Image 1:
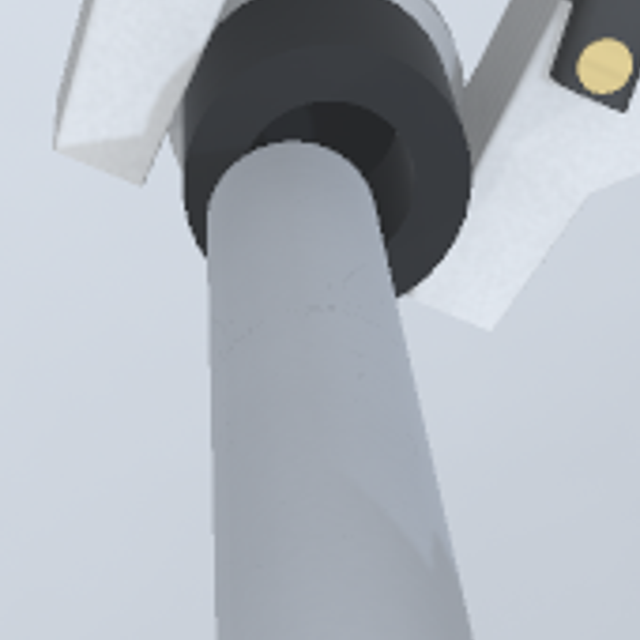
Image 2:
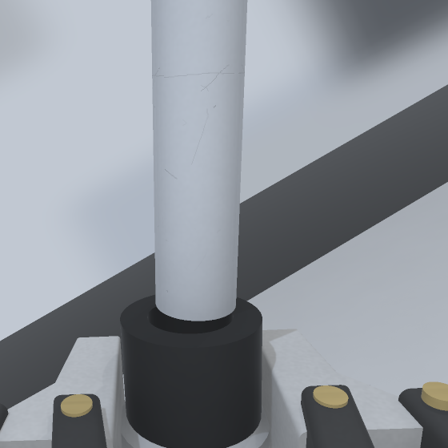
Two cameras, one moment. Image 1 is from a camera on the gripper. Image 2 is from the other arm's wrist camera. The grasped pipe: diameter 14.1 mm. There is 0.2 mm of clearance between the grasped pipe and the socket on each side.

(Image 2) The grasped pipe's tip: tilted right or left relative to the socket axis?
left

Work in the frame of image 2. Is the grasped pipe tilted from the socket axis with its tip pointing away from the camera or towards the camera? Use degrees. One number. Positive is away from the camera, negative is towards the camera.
+3

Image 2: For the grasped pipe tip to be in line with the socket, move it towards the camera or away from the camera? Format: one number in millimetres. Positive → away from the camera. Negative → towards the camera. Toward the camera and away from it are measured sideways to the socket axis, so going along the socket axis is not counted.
-4.2

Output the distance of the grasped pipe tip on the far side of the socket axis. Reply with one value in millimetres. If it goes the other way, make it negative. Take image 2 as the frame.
+4.2

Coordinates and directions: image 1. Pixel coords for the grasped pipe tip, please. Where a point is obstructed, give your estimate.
[291, 224]

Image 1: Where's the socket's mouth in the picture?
[327, 185]

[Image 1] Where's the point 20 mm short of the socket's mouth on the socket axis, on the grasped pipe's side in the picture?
[341, 282]

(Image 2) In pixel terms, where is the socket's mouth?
[189, 315]

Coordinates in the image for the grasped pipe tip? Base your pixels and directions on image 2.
[195, 302]

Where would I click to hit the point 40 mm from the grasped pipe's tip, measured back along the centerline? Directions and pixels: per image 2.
[197, 63]

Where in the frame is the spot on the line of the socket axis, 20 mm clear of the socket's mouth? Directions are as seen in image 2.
[186, 199]

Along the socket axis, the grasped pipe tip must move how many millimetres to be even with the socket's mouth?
0.6 mm

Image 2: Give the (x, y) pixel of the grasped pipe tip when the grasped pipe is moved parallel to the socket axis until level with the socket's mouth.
[195, 305]

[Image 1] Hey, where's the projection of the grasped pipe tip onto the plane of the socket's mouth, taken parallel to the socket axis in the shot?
[291, 221]

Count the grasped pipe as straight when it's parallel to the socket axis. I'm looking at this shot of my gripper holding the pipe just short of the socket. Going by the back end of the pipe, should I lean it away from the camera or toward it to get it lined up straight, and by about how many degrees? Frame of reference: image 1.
Away from the camera, 3°

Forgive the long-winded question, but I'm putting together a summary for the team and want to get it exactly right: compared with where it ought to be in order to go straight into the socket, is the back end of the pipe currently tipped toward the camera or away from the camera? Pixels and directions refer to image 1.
Toward
